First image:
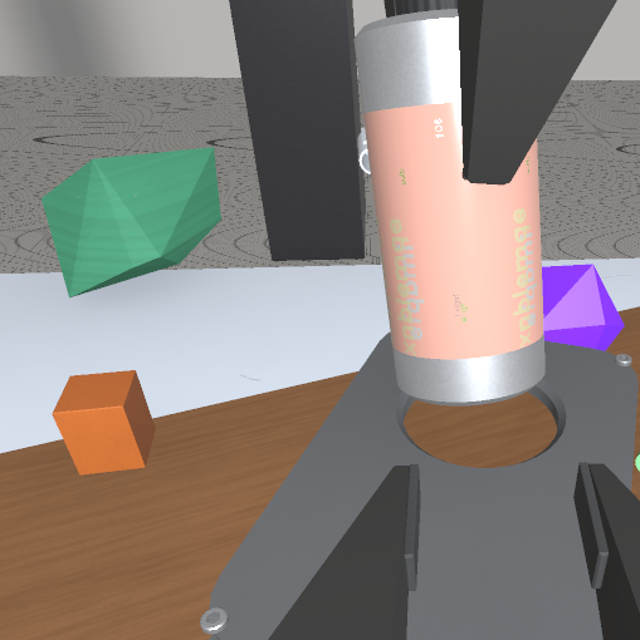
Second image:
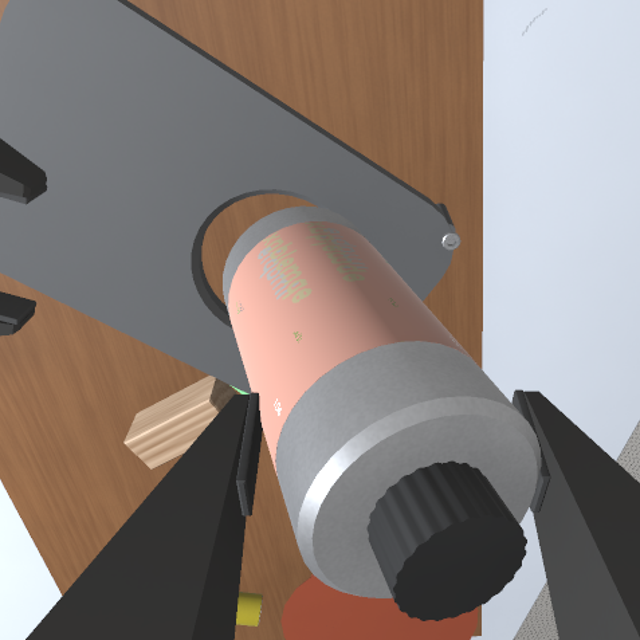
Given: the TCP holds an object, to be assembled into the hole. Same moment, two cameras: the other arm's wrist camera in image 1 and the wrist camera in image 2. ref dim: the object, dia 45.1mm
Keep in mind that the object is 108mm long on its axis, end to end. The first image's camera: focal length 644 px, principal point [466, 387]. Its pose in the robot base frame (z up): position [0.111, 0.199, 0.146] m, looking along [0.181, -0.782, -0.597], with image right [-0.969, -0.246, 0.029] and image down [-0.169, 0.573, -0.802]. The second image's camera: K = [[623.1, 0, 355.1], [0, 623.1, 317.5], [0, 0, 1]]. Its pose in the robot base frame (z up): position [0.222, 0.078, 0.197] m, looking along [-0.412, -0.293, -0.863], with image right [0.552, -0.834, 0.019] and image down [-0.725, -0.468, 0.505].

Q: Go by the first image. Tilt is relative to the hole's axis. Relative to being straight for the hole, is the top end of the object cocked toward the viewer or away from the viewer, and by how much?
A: Away from the viewer, 15°

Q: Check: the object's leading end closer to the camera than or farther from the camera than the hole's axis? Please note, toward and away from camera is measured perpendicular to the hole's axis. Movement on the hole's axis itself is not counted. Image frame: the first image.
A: farther

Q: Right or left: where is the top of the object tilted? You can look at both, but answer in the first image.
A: left

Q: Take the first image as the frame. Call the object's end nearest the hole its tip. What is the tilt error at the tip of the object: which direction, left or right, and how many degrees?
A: Right, 7°
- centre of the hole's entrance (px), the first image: [481, 409]
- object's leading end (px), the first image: [471, 379]
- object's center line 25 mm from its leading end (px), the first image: [464, 299]
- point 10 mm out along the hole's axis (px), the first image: [482, 382]
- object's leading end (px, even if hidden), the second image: [298, 277]
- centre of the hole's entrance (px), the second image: [276, 270]
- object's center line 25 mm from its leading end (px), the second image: [320, 316]
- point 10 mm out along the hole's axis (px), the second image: [273, 285]
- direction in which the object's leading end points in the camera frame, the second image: [-0.31, -0.47, 0.83]
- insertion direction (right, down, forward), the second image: [-0.02, -0.51, 0.86]
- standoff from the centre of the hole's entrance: 6.1 mm
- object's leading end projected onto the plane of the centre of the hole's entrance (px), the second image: [299, 268]
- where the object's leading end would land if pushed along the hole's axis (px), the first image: [470, 395]
